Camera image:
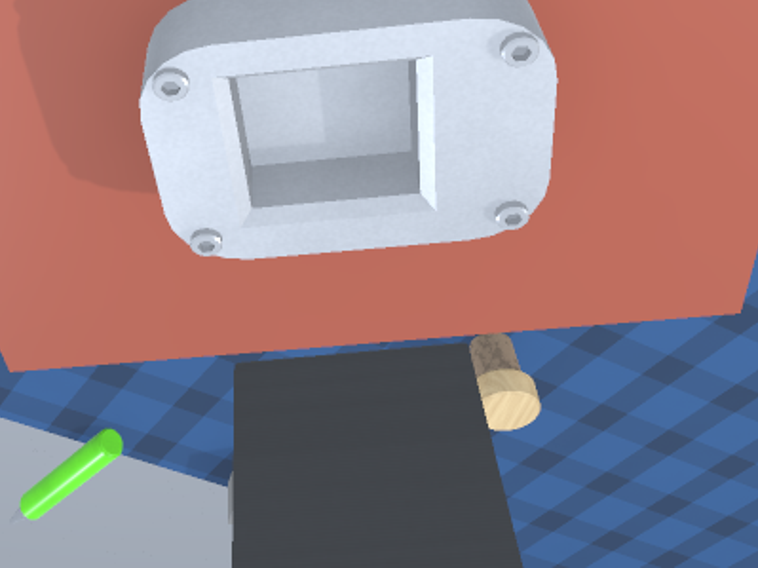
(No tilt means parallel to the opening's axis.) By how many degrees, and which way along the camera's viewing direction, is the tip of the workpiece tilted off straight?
3° away from the camera
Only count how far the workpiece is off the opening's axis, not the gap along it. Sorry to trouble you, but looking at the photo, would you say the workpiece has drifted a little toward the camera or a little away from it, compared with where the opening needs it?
toward
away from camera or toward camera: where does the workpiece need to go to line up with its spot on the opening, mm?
away from camera, 2.4 mm
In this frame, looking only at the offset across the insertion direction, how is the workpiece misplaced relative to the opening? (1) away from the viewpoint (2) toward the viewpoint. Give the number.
2
